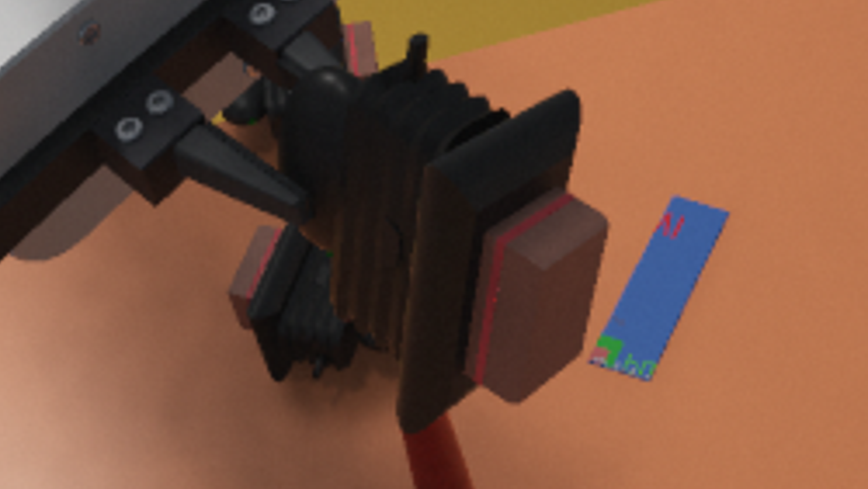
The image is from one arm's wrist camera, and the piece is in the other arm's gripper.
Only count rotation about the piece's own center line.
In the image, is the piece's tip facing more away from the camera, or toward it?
toward
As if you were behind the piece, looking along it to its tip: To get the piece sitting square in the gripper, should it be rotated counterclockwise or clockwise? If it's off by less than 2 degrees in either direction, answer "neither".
clockwise
